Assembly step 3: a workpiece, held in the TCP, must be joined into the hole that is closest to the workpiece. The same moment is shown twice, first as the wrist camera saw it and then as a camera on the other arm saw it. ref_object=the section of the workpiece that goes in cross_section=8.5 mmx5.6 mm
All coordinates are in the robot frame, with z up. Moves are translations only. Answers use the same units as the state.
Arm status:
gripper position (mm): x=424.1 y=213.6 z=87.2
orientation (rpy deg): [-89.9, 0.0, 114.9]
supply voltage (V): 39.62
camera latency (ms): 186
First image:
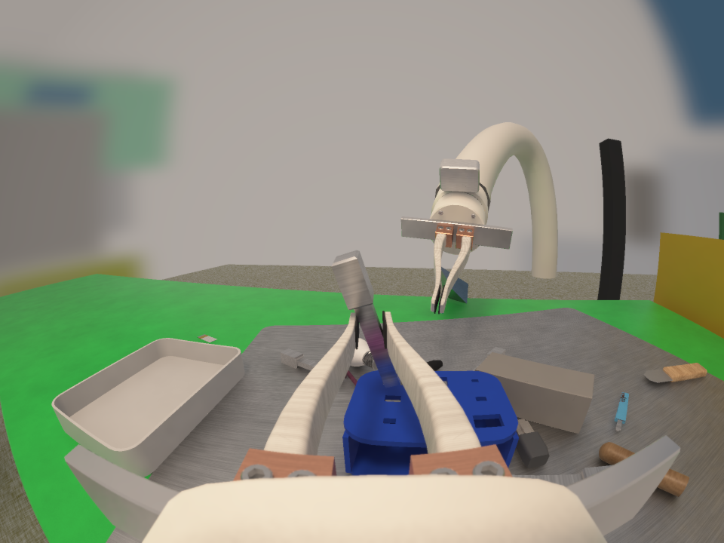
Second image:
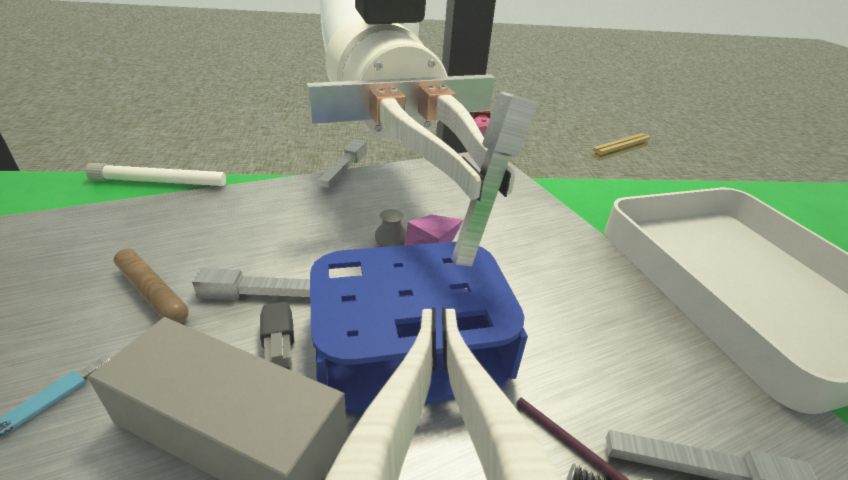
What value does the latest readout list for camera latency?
186 ms
